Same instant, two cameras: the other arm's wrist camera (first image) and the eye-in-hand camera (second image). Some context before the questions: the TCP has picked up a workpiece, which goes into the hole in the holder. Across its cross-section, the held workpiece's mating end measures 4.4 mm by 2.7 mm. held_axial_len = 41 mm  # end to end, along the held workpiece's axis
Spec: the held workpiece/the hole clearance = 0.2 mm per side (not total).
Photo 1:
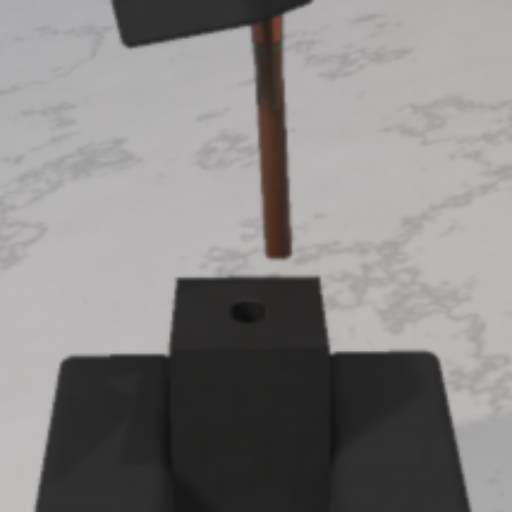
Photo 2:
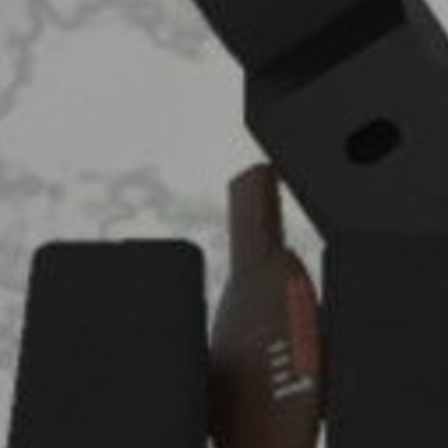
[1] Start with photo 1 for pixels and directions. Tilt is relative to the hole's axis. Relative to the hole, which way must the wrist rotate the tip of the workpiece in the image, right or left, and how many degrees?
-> Left, 2 degrees
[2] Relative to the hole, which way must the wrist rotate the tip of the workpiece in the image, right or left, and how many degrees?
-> Left, 2 degrees
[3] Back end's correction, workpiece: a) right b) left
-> a
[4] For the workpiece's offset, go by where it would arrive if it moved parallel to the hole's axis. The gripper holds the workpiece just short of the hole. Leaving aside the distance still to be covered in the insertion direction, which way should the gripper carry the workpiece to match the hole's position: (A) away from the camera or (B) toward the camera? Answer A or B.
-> B
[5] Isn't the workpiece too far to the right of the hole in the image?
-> Yes
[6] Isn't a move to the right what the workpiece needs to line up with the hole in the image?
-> No
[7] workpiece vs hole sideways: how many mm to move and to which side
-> 3 mm, left
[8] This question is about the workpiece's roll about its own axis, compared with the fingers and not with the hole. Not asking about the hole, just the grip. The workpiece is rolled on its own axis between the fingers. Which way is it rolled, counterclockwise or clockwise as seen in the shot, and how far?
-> Counterclockwise, 31°
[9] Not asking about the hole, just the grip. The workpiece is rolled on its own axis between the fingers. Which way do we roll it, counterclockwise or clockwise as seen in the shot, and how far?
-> Clockwise, 31°
